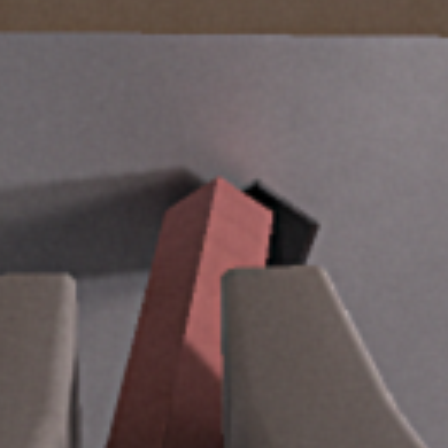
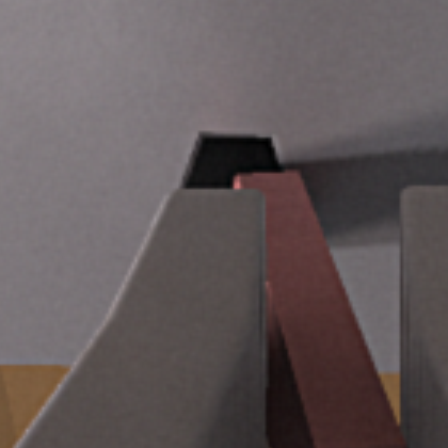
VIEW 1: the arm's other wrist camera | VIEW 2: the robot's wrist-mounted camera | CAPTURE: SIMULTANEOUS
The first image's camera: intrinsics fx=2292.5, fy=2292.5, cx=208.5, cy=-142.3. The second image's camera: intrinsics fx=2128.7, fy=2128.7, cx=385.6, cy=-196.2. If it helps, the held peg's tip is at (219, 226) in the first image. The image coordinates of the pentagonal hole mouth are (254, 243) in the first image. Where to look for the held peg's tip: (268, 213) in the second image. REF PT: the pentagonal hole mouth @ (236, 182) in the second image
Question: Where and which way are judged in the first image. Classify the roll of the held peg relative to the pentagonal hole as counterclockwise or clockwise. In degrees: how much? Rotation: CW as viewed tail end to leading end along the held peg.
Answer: 2° counterclockwise
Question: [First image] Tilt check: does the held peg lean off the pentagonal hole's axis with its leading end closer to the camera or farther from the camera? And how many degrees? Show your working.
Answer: Leading end at (219, 226)
20 mm back along its center line: (191, 367)
If it were straight, that would be at (230, 340)
The difference has a component of 23.6 px farther from the camera
At about 15.7 px/mm, that's 23.6 / 15.7 = 1.5 mm
Its tail end leans asin(1.5 / 20) = 4° that way, so its leading end points closer to the camera
Answer: 4° closer
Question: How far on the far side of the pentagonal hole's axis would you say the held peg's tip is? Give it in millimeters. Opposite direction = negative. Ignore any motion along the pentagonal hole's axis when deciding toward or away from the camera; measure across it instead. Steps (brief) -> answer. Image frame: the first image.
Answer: The first image: leading end at (219, 226), pentagonal hole at (254, 243)
The second image: leading end at (268, 213), pentagonal hole at (236, 182)
Let g be the gap along the axis, d the offset away from the first image's camera, and s the offset to the right in the first image
s ≈ -2.2 mm
In the first image it looks -1.4 mm out along the axis: 0.35 g + 0.94 d + 0.02 s = -1.4
In the second image it looks 2.0 mm out along the axis: 0.35 g - 0.91 d + 0.2 s = 2.0
Solving: g = 1.6 mm, d = -2.1 mm
Answer: -2.1
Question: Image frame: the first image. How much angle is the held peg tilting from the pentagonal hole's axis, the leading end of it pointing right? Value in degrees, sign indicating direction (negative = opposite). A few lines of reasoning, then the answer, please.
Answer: Leading end at (219, 226)
20 mm back along its center line: (191, 367)
If it were straight, that would be at (230, 340)
The difference has a component of 41.8 px left
At about 16.66 px/mm, that's 41.8 / 16.66 = 2.5 mm
Its tail end leans asin(2.5 / 20) = 7° that way, so its leading end points right
Answer: 7
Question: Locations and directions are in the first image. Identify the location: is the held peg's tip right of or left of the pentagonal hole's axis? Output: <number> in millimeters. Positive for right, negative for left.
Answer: -2.2
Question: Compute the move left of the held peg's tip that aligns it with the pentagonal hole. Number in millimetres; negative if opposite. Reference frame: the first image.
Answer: -2.2
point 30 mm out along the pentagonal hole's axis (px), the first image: (279, 428)
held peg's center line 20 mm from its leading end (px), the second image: (296, 300)
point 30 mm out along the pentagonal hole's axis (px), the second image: (215, 358)
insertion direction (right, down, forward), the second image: [-0.03, -0.18, 0.98]
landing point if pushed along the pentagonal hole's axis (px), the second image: (268, 205)
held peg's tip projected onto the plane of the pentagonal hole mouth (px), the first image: (219, 219)
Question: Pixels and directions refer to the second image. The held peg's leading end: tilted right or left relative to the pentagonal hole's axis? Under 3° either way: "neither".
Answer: left
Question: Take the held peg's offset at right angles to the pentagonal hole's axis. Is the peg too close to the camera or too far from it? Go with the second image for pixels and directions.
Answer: Too far
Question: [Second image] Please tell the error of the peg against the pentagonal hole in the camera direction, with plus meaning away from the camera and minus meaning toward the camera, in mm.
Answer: +1.6 mm
